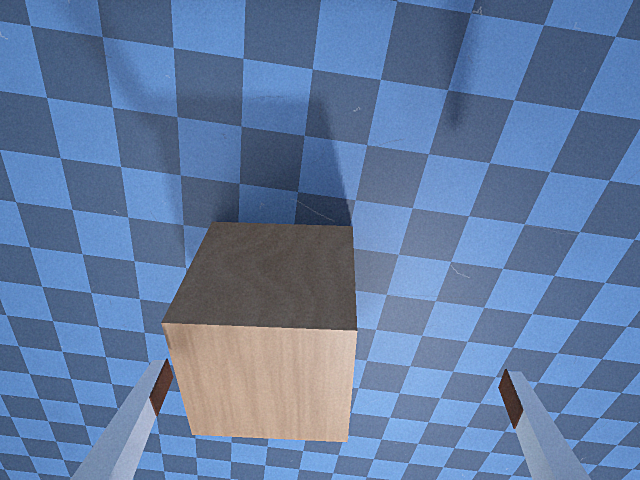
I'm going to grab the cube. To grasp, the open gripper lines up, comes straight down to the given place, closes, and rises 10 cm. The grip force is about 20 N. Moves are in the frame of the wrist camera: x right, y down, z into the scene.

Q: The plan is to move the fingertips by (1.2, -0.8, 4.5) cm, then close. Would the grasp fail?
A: Yes.
